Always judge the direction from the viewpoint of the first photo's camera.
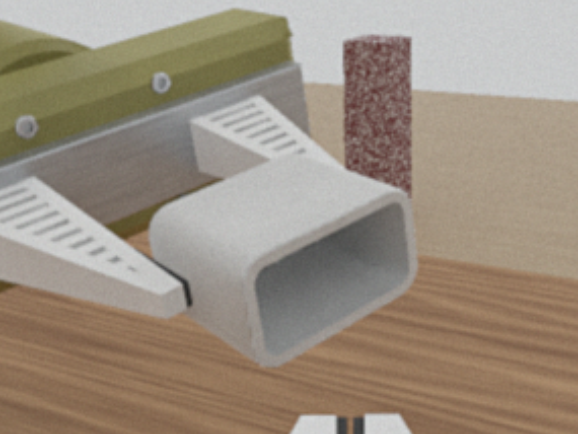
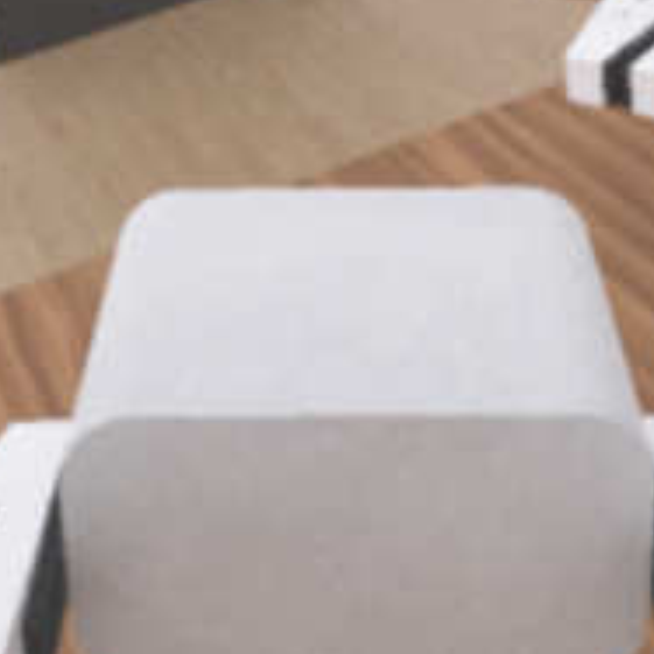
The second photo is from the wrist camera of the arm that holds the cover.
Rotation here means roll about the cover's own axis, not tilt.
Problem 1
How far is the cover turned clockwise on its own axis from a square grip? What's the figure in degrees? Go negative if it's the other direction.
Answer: 0
